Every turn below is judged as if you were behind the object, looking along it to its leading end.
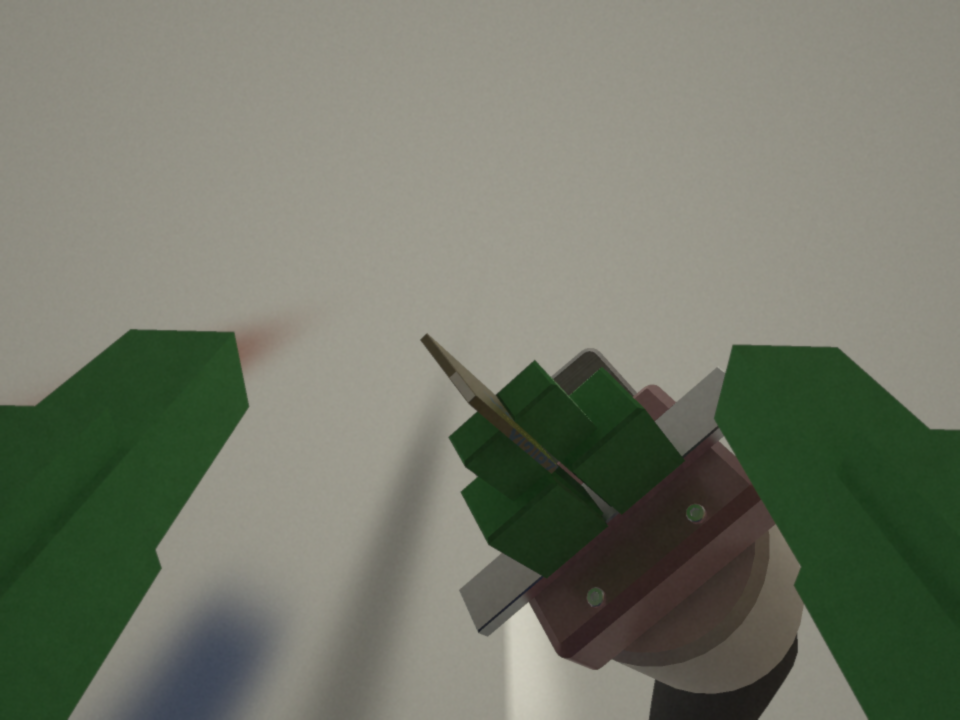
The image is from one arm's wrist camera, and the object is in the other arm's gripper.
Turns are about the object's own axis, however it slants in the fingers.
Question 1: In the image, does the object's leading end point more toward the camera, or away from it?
Toward

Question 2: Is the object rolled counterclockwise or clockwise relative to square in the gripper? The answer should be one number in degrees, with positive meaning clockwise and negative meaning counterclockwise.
3
